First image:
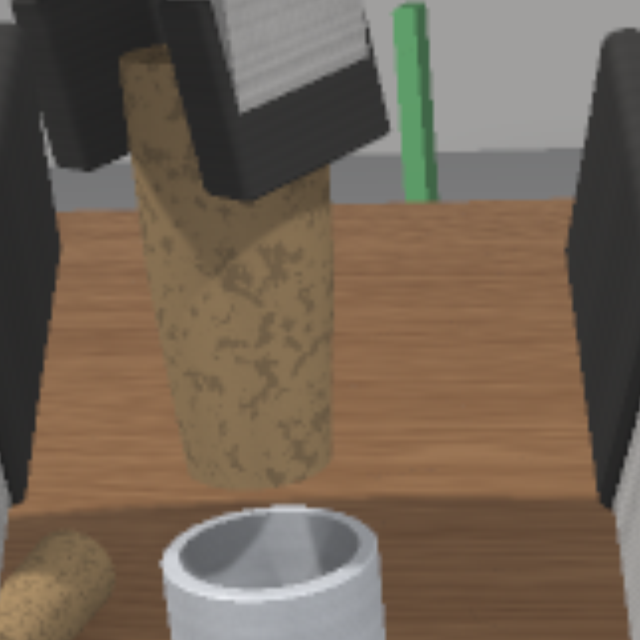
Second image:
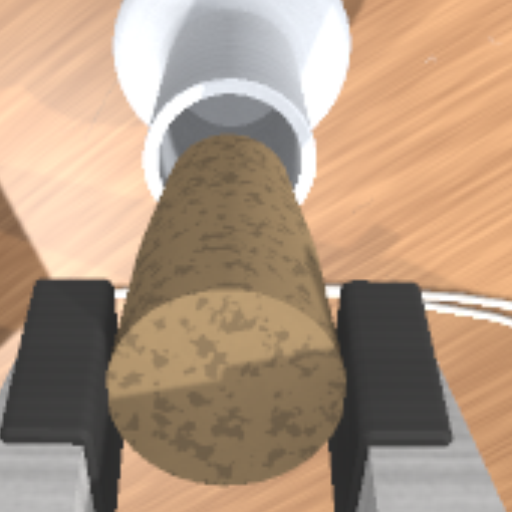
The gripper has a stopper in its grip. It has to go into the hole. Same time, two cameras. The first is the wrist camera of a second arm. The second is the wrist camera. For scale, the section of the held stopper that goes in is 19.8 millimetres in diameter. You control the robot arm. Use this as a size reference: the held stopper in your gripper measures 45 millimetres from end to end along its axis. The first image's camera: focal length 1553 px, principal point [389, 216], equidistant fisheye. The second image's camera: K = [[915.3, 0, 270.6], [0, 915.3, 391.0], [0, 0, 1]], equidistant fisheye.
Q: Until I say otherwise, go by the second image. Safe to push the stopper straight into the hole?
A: Yes. It's lined up and straight, so slide it straight in.
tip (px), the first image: [259, 461]
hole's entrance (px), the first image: [269, 548]
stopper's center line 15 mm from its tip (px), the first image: [246, 330]
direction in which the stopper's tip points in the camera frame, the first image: [0.07, 0.97, 0.22]
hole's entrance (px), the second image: [229, 162]
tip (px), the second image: [228, 191]
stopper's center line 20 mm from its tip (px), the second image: [227, 262]
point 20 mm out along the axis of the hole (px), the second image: [228, 222]
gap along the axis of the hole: 10.5 mm
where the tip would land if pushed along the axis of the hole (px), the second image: [229, 162]
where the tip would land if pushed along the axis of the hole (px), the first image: [268, 548]
